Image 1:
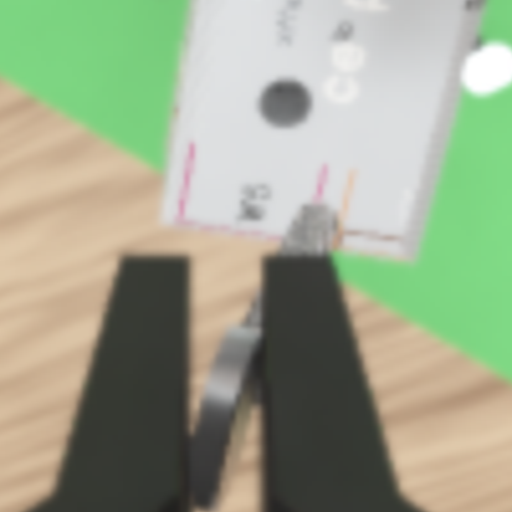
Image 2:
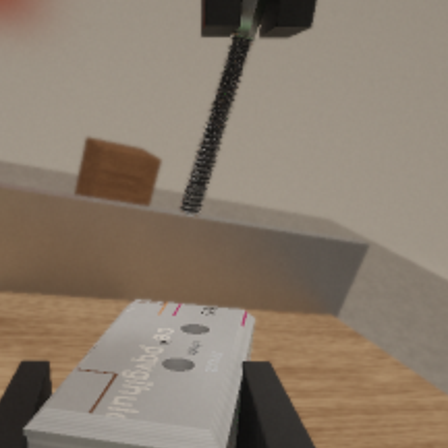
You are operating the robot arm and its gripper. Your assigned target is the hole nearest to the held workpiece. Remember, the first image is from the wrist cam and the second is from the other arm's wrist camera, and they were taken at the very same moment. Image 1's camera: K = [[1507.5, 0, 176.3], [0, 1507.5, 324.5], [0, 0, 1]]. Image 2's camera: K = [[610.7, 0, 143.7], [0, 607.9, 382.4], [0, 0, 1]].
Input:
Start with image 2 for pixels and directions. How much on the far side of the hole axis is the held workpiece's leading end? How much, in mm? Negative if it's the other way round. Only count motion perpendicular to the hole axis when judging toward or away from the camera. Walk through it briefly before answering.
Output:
Image 2: tip at [189, 212], hole at [195, 329]
Image 1: tip at [317, 221], hole at [285, 104]
Let g be the gap along the axis, d the offset away from image 2's camera, and s the offset to the right in image 2
s ≈ -2.2 mm
In image 2 it looks 19.6 mm out along the axis: 0.94 g + 0.35 d = 19.6
In image 1 it looks 10.1 mm out along the axis: 0.39 g + 0.91 d - 0.11 s = 10.1
Solving: g = 20.0 mm, d = 2.3 mm
So: 2.3
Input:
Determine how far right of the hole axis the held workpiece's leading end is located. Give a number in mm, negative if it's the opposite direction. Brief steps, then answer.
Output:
Tip at [189, 212], hole at [195, 329]
Gap along the axis ≈ 20.1 mm
Pushed straight in, it lands at [183, 324]
Its miss has a component of 12.1 px left
Scale that way ≈ 5.51 px/mm
Offset = 12.1 / 5.51 = 2.2 mm
So: -2.2
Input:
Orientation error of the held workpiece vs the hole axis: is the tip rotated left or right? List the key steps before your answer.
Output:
Tip at [189, 212]
30 mm back along its center line: [250, 14]
If it were straight, that would be at [199, 6]
The difference has a component of 50.7 px right
At about 6.8 px/mm, that's 50.7 / 6.8 = 7.5 mm
Its back end leans asin(7.5 / 30) = 14° that way, so its tip points left
So: Left
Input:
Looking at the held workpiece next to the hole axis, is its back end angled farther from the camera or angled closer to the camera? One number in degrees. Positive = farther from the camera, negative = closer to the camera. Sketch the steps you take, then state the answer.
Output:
If it were straight, the held workpiece would be seen about 80° from end-on
It's seen about 79° from end-on
Its back end leans 80 - 79 = 1° closer to the camera, so its tip points farther from the camera
So: -1
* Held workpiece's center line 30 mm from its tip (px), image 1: [230, 407]
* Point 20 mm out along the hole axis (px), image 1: [293, 196]
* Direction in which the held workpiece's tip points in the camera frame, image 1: [0.28, -0.48, 0.83]
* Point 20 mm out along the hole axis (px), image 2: [201, 216]
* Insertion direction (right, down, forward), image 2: [-0.02, 0.90, 0.43]
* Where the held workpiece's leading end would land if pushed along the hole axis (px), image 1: [307, 125]
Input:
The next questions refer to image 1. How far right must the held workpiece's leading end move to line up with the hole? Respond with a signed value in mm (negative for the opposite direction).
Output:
-1.9
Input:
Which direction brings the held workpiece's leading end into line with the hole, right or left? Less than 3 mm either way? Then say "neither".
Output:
neither
